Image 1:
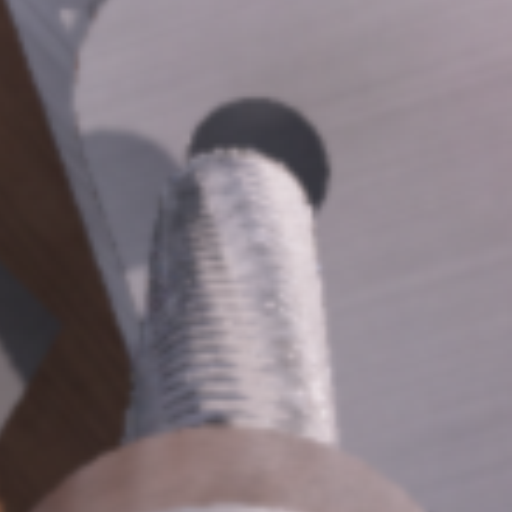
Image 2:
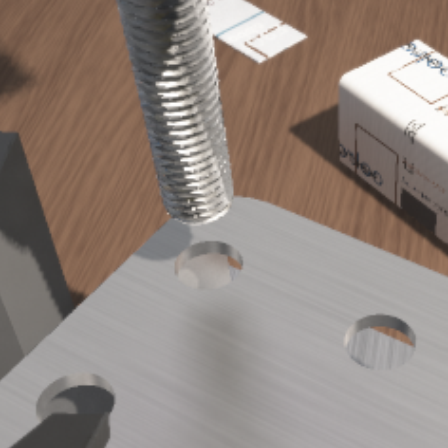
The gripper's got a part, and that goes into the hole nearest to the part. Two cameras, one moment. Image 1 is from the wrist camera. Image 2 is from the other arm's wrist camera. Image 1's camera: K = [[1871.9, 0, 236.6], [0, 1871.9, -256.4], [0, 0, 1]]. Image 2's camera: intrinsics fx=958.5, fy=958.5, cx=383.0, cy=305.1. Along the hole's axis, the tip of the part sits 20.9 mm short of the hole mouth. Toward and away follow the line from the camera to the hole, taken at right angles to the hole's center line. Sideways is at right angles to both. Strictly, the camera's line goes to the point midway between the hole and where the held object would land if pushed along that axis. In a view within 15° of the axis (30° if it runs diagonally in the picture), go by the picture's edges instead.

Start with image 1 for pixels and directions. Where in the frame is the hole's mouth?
[256, 170]
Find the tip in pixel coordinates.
[233, 224]
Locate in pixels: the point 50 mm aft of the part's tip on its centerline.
[230, 477]
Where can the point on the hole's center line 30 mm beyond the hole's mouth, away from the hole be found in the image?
[222, 252]
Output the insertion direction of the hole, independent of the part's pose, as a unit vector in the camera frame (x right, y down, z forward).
[0.11, -0.03, 0.99]
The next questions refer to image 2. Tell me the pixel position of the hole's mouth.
[208, 264]
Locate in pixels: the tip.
[198, 199]
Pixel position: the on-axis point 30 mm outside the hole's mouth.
[193, 167]
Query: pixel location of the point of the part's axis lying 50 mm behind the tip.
[166, 17]
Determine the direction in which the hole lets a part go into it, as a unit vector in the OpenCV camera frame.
[-0.03, 0.67, 0.75]
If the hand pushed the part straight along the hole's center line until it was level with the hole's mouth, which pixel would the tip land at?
[208, 264]
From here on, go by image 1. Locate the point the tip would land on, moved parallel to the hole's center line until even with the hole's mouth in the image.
[255, 169]
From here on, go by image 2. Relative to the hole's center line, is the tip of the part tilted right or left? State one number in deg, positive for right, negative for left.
1
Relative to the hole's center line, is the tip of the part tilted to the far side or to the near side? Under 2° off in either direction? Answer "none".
Far side
